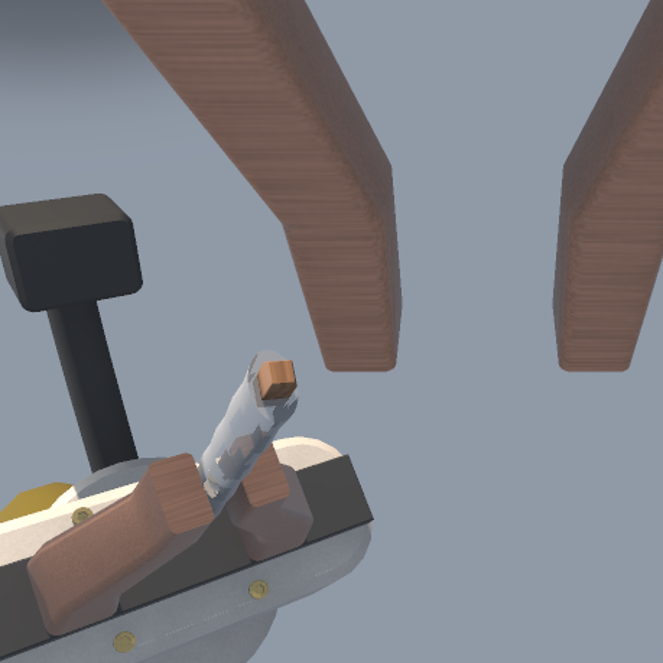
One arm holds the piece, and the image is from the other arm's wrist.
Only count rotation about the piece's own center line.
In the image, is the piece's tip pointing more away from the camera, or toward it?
Toward

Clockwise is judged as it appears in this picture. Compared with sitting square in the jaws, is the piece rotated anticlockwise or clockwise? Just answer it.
Clockwise

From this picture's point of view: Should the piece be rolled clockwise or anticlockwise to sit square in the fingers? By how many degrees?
10° anticlockwise

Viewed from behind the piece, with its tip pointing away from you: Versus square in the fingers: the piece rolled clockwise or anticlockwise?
Anticlockwise

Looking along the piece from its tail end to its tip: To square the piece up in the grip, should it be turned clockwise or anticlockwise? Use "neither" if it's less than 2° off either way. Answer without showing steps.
Clockwise
